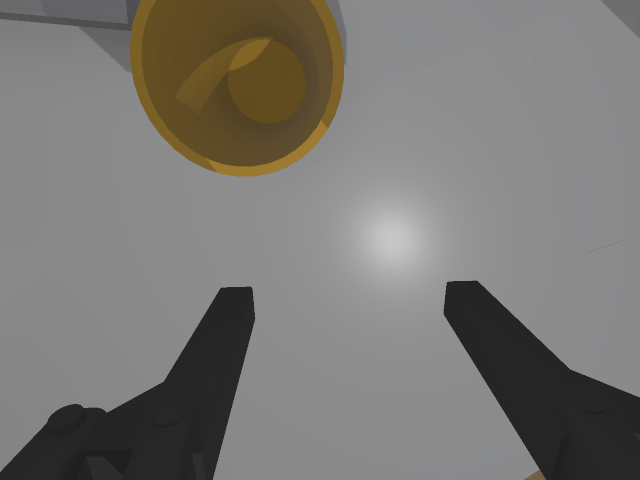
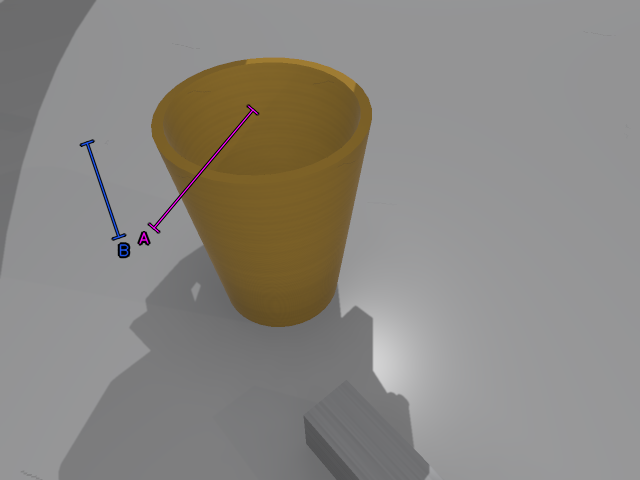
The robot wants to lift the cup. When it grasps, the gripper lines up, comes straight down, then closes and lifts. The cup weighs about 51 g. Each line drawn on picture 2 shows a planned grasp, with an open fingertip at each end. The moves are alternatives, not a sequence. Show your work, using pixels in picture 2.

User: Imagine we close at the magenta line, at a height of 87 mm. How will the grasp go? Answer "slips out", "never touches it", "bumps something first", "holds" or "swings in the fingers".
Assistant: Open fingertips: [153, 228] and [252, 109]
Way in: clear.
Between the pads: nothing. They close 3 mm short of it.
Answer: never touches it

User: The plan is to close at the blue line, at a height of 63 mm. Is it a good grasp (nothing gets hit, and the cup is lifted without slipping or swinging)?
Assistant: Open fingertips: [87, 143] and [118, 236]
Way in: clear.
Between the pads: nothing. They close 14 mm to the side of it.
Answer: No.
